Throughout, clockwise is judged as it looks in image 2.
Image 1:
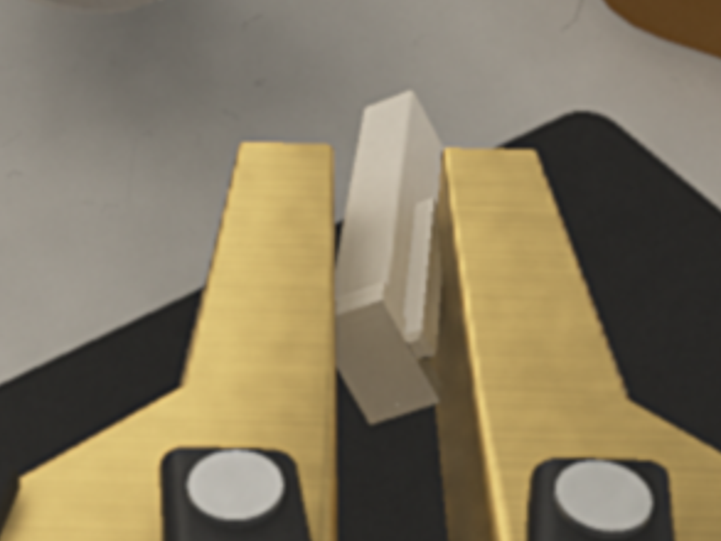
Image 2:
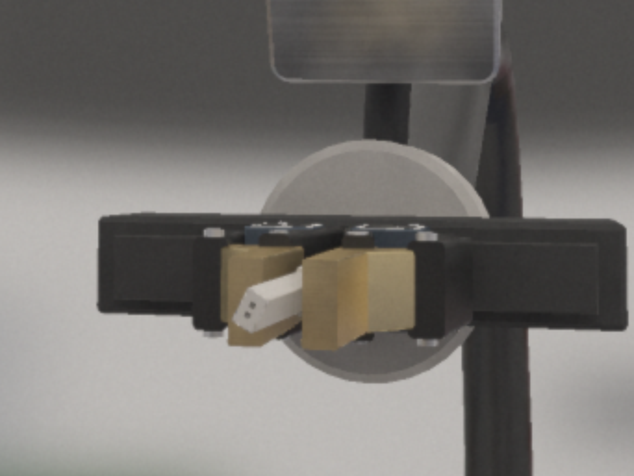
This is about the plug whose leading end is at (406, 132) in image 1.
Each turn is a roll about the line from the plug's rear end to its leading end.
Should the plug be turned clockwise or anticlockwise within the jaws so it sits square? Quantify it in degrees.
29 degrees anticlockwise
